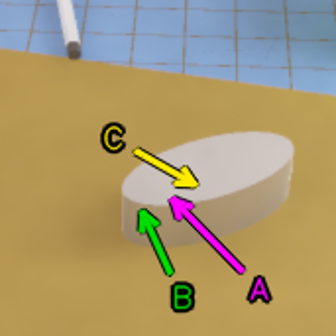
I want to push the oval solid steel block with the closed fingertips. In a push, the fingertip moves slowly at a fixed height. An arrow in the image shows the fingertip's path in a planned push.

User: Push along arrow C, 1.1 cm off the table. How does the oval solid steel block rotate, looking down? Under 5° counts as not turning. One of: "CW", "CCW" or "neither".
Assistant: neither
